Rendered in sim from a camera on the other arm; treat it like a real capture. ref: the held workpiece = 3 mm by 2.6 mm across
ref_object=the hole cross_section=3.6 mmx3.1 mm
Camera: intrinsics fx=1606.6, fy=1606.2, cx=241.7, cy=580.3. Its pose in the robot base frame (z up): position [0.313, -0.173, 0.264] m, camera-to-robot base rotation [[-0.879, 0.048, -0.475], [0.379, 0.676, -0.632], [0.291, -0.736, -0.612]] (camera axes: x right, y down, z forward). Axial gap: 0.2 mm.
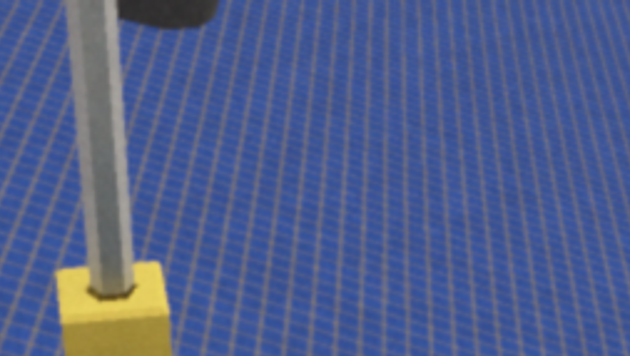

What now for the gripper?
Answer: It's lined up and straight, so push it straight in.

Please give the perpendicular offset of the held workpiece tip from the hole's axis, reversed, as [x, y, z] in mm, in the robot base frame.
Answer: [0.1, 0.0, 0.0]

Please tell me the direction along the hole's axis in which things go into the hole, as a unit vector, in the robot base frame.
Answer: [-0.29, 0.09, -0.95]

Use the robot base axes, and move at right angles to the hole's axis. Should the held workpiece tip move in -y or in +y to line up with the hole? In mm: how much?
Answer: 0 mm

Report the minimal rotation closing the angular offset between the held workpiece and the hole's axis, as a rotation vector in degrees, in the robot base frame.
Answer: [0, 0, 0]

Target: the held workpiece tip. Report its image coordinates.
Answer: (112, 285)

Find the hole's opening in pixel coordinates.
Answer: (111, 287)

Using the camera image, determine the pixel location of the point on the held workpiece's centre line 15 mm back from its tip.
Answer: (96, 74)

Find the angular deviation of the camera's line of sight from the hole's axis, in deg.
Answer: 59°

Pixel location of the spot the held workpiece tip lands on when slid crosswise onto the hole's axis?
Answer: (111, 285)

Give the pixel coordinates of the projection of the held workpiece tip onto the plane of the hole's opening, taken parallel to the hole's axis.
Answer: (112, 287)

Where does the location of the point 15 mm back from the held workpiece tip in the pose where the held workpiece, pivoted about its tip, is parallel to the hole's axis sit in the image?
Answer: (96, 74)
